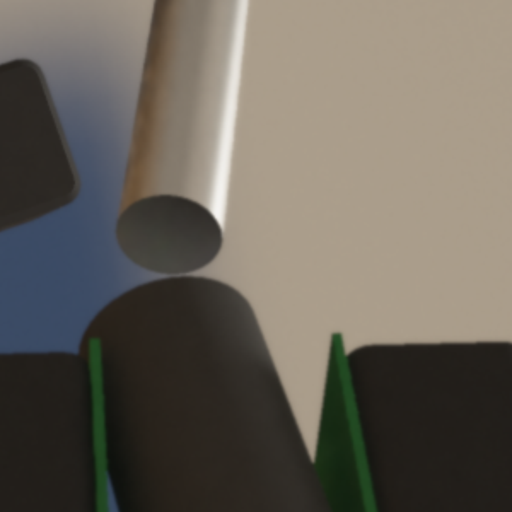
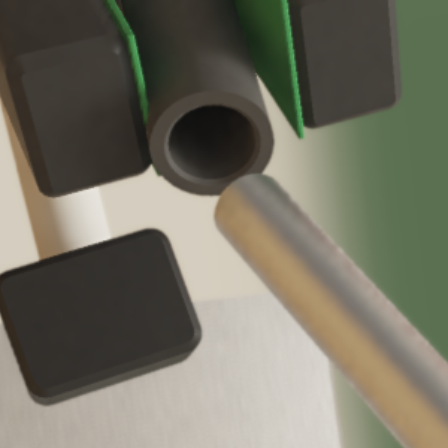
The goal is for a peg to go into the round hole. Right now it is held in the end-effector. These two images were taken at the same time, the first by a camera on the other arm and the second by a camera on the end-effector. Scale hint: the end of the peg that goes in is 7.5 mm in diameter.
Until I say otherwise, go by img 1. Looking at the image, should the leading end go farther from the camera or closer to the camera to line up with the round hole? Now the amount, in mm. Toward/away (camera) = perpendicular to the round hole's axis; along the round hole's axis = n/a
1 mm farther
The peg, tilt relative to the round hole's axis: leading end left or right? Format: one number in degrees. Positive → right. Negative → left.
-18
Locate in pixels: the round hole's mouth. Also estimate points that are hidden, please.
[167, 344]
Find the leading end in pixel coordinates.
[168, 235]
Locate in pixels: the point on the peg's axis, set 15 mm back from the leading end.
[187, 100]
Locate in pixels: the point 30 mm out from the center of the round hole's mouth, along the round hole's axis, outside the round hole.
[81, 81]
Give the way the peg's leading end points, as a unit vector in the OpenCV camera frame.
[-0.14, 0.73, -0.67]
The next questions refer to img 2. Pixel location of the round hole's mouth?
[212, 145]
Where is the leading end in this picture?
[249, 207]
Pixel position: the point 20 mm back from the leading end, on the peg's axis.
[353, 324]
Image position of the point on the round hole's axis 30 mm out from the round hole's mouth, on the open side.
[260, 338]
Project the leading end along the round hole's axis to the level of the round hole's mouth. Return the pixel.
[236, 157]
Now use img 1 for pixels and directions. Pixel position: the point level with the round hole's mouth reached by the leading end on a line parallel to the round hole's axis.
[198, 319]
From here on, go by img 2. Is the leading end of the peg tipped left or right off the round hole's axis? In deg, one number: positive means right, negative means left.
-18
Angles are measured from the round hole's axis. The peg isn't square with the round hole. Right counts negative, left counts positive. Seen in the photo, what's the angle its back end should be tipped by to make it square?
18°
